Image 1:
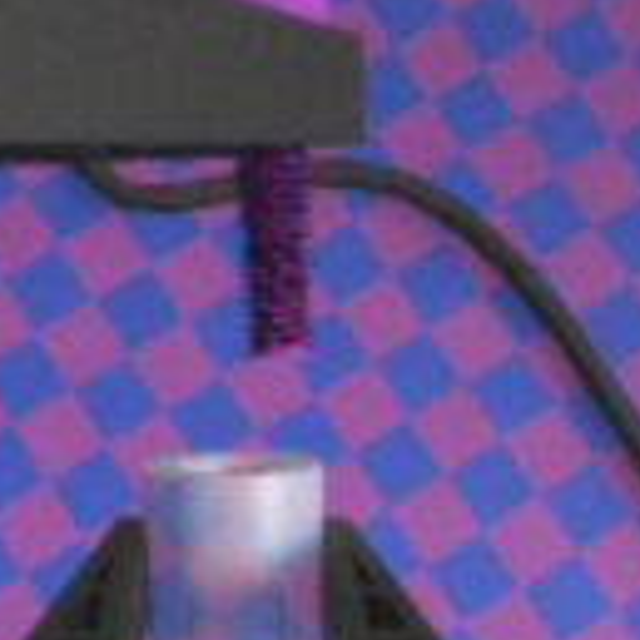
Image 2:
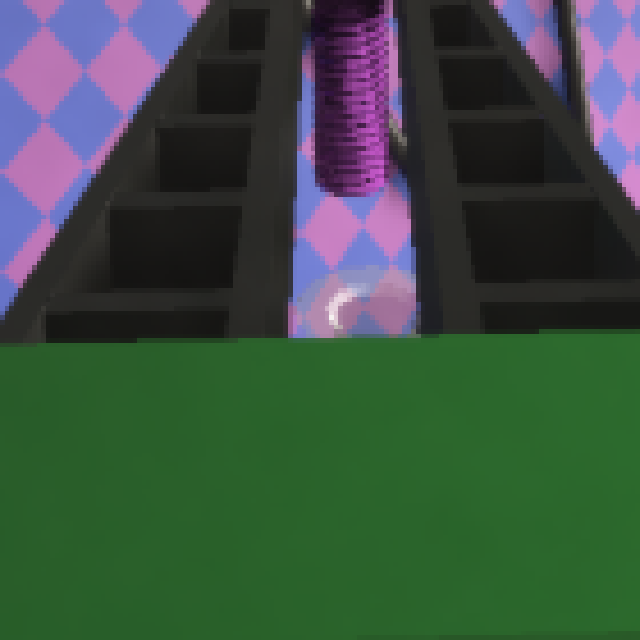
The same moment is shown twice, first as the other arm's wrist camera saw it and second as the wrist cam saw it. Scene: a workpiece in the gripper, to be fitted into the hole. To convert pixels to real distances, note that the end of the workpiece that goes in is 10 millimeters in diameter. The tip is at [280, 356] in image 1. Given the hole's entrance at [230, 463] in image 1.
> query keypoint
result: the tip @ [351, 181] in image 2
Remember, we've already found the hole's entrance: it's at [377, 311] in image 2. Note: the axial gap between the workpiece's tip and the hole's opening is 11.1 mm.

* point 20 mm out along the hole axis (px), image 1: [225, 288]
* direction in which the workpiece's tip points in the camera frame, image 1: [0.05, 0.99, 0.13]
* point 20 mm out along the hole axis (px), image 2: [385, 171]
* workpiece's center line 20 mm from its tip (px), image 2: [349, 40]
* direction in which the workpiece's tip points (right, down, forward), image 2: [0.01, 0.94, 0.33]
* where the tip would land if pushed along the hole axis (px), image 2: [348, 254]
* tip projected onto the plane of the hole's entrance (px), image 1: [282, 447]
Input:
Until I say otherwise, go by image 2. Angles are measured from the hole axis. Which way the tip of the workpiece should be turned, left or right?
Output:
It should be turned to the left.
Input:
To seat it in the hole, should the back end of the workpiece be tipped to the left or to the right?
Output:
right
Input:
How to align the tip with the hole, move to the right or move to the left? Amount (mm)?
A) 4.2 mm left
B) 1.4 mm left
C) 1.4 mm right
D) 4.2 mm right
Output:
D
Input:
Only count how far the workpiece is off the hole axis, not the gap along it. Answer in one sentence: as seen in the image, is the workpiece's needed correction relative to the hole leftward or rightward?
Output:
Its needed correction is rightward.
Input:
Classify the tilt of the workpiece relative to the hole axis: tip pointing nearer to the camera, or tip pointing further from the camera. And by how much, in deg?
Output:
nearer, 2 degrees
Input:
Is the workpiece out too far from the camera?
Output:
Yes
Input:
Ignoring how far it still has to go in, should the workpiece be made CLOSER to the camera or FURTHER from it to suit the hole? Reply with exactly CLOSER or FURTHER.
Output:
CLOSER
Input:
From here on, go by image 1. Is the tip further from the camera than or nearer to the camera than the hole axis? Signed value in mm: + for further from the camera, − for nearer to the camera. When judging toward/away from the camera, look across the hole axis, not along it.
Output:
12.1
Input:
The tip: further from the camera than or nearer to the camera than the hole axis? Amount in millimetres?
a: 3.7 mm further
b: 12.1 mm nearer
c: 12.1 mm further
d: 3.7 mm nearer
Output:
c
